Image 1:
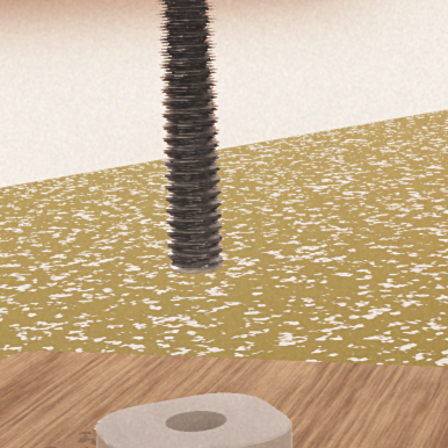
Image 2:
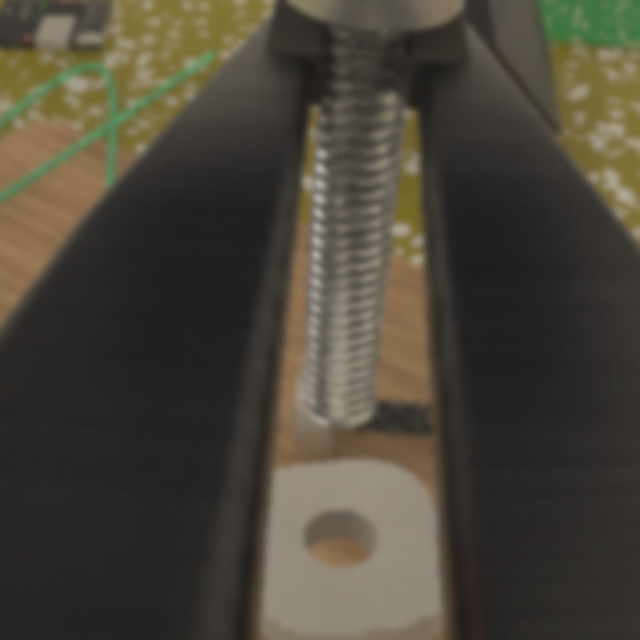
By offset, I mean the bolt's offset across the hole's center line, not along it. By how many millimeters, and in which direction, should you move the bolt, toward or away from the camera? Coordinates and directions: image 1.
1.3 mm toward the camera
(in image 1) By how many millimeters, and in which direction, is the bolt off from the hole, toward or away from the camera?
1.3 mm away from the camera
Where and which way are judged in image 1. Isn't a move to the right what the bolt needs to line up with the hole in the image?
No
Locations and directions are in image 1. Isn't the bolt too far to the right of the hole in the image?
Yes
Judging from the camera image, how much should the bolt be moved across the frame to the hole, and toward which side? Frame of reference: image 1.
1.7 mm toward the left
